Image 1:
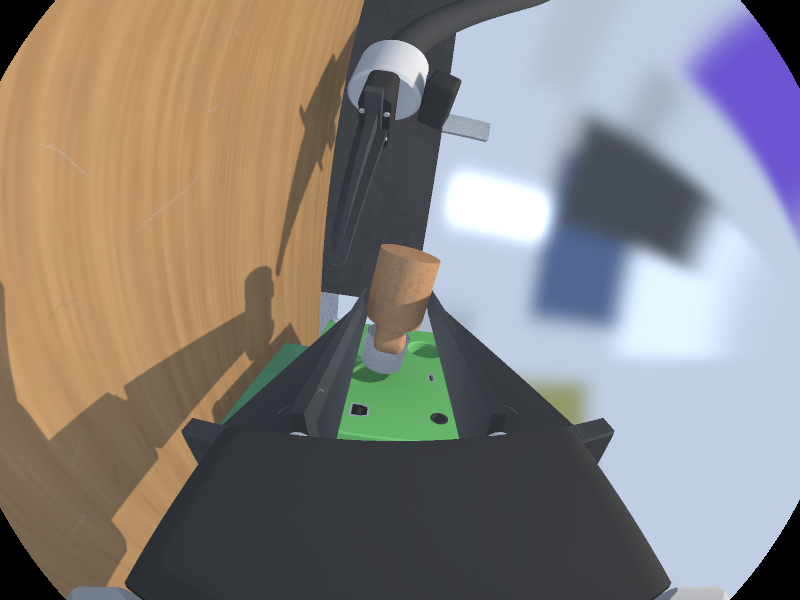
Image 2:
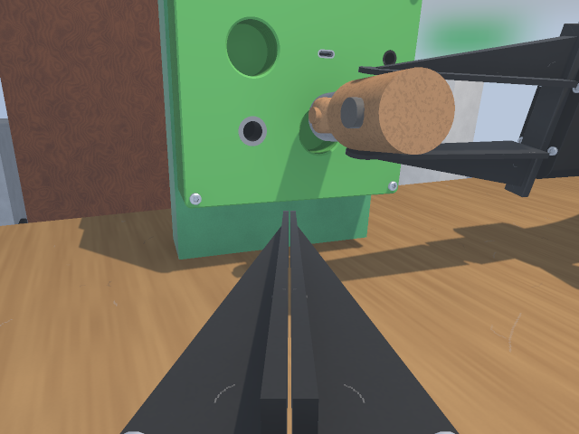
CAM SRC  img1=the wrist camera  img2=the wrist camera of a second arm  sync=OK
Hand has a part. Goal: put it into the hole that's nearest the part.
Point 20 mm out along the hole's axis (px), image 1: [370, 341]
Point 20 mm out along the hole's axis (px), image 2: [338, 135]
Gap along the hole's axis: 6.8 mm

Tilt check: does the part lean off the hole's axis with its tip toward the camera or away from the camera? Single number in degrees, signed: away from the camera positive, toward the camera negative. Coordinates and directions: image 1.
3
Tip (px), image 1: [381, 362]
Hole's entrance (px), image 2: [321, 131]
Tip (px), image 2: [327, 117]

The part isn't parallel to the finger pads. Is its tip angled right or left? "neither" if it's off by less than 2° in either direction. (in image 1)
Left
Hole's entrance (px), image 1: [367, 369]
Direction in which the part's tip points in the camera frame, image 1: [-0.25, 0.92, 0.31]
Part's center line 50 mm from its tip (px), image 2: [387, 113]
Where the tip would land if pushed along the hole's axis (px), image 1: [379, 371]

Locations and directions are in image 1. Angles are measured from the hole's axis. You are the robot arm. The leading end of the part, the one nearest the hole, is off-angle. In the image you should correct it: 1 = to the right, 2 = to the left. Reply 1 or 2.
1

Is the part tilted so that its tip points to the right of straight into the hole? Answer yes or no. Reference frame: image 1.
no
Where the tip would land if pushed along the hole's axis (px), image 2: [322, 116]
